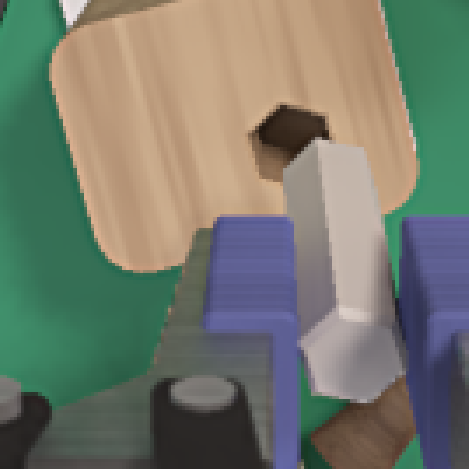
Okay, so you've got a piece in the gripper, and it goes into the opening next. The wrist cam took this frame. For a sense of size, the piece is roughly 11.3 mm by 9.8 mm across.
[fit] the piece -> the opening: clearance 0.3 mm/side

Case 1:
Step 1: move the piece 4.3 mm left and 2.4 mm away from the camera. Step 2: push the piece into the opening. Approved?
Not yet. Tilt the piece's rear end 11° towards the camera, pivoting on its tip. Twist it 2° clockwise, as seen from its rear end. Then make that move, and slide it straight in.
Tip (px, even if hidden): (329, 177)
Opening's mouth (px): (292, 148)
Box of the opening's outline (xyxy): [249, 106, 334, 189]
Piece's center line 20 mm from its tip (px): (341, 267)
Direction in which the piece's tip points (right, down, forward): [-0.03, -0.34, 0.94]
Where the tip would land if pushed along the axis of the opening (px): (322, 127)
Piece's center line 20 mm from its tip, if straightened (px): (337, 233)
